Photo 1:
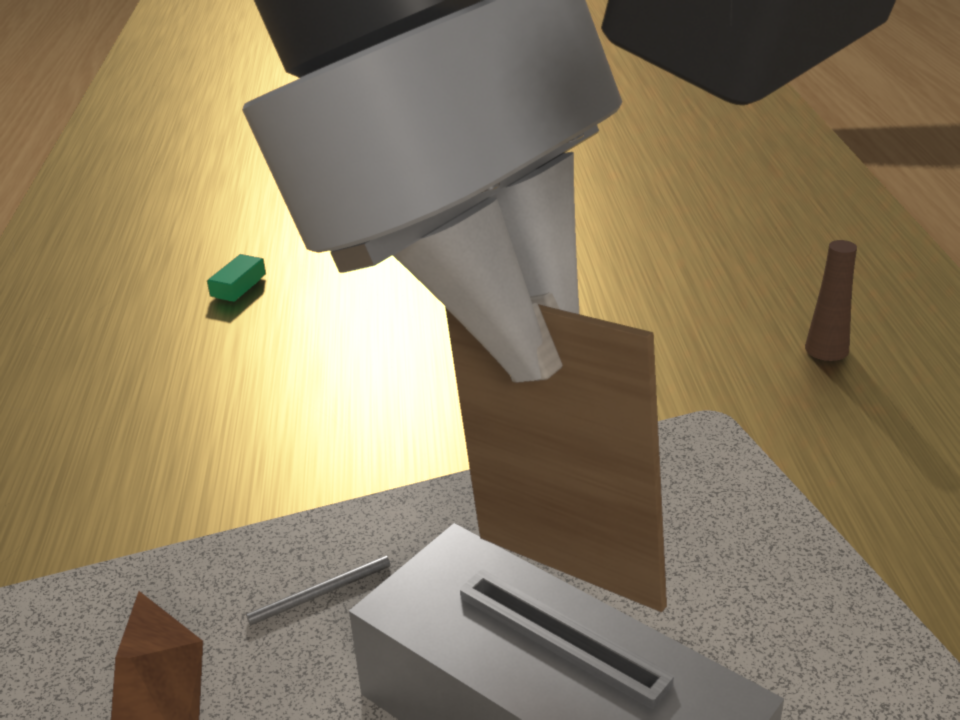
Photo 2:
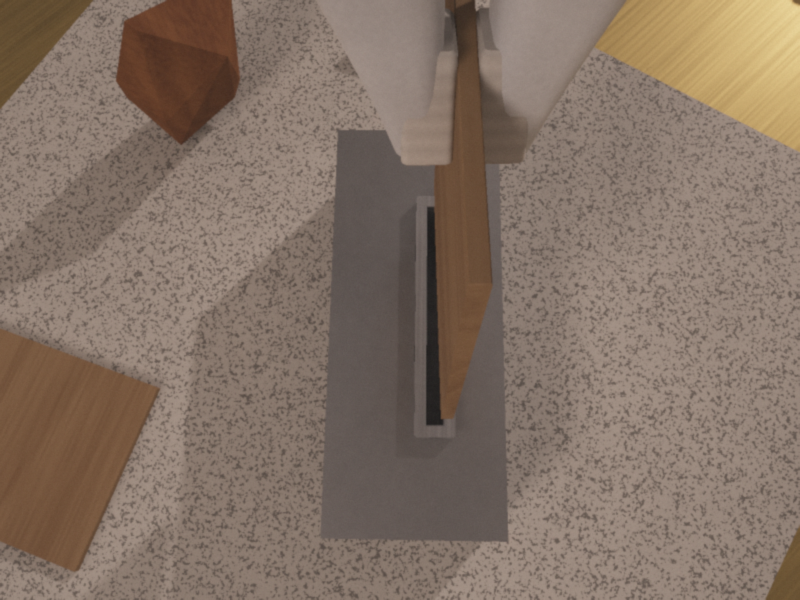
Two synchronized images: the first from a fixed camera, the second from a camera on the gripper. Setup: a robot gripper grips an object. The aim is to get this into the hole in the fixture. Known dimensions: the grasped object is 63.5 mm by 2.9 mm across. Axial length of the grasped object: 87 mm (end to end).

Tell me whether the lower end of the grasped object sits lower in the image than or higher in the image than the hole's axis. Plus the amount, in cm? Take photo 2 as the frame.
0.15 cm lower

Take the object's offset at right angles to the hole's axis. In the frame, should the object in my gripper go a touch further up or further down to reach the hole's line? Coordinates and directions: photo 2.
up

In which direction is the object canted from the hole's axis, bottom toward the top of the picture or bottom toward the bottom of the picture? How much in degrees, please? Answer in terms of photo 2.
6 degrees down

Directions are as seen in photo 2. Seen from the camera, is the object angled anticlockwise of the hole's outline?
Yes

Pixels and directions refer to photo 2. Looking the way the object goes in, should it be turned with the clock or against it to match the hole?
With it
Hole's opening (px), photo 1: (561, 630)
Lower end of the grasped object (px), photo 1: (568, 571)
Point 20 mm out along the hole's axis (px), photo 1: (561, 582)
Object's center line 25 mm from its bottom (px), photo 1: (561, 502)
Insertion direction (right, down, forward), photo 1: [0.04, 0.83, 0.55]
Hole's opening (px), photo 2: (435, 311)
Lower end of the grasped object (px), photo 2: (442, 294)
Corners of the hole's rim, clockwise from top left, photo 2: (427, 205), (443, 206), (443, 425), (425, 425)
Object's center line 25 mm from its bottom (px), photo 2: (447, 254)
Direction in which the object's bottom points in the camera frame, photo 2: [0.02, 0.35, 0.94]
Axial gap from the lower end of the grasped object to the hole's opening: 2.43 cm
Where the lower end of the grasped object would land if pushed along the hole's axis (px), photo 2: (439, 316)
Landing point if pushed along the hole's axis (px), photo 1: (568, 629)

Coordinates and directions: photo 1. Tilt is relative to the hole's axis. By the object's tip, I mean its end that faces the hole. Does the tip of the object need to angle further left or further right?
Further left

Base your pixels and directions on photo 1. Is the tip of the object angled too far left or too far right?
Too far right
